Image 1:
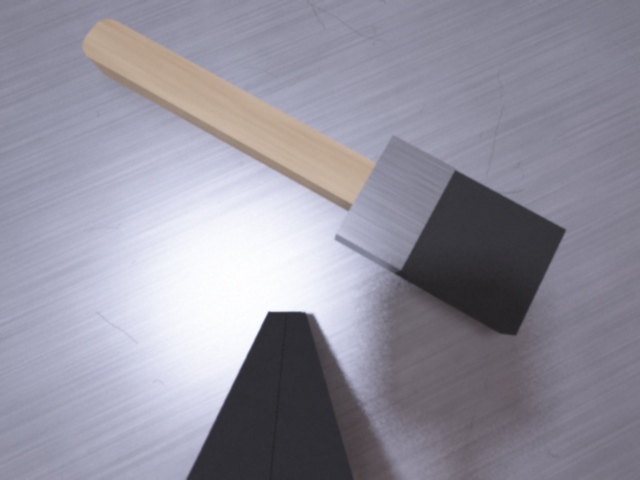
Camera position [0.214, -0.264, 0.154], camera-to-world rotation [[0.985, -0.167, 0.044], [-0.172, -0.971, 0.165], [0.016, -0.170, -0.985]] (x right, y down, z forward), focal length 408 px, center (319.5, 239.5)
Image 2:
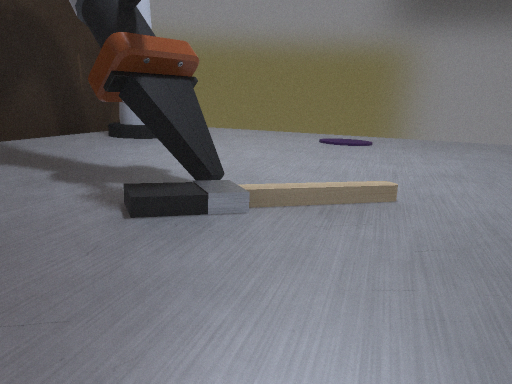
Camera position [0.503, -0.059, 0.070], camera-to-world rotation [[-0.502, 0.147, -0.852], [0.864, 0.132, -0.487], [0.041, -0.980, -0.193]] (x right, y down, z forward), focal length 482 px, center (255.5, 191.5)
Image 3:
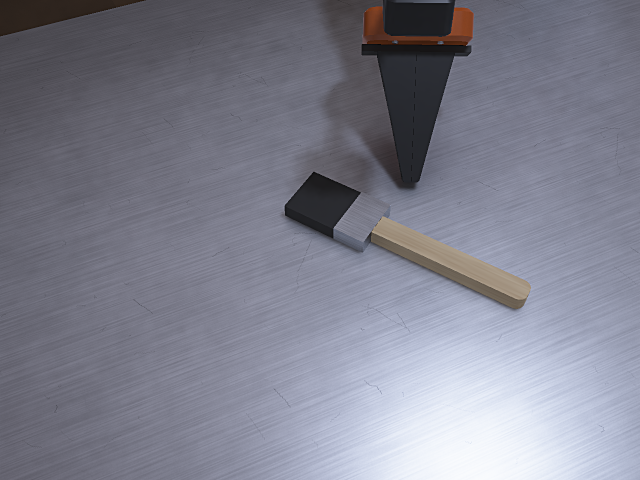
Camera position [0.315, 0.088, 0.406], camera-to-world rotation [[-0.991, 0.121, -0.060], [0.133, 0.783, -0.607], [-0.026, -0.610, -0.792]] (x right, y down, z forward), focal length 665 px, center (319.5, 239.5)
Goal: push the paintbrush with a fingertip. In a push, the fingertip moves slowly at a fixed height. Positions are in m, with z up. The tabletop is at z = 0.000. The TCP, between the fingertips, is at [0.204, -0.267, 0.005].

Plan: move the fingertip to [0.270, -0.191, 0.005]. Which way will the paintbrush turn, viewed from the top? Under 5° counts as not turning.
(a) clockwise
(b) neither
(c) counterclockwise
c
